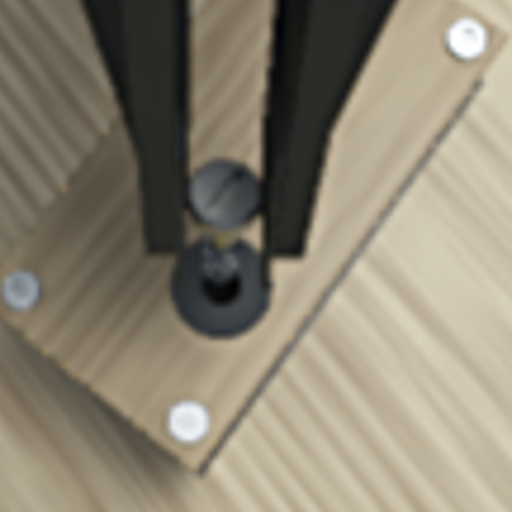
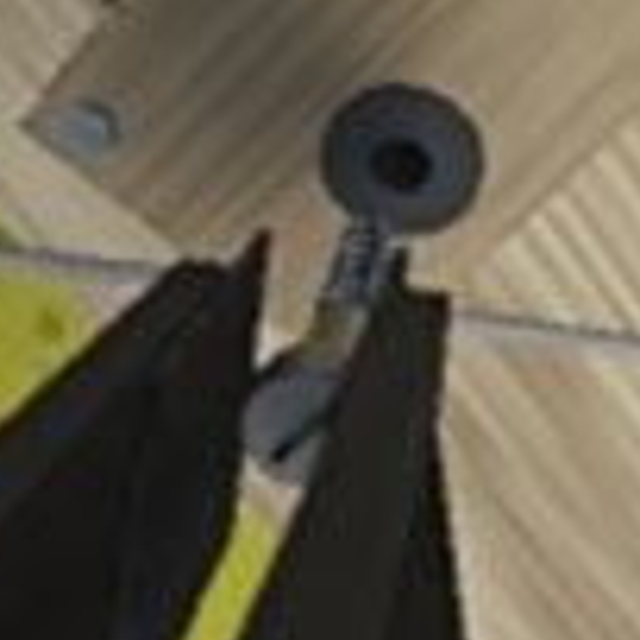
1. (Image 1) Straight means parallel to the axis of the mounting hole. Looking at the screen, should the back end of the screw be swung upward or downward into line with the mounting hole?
downward

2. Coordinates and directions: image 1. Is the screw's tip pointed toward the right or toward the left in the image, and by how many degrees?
Toward the left, 2°

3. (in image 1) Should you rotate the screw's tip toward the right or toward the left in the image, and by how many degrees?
Toward the right, 2°

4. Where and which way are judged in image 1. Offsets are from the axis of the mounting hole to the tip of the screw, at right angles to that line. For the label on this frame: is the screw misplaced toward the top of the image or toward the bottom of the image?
Top
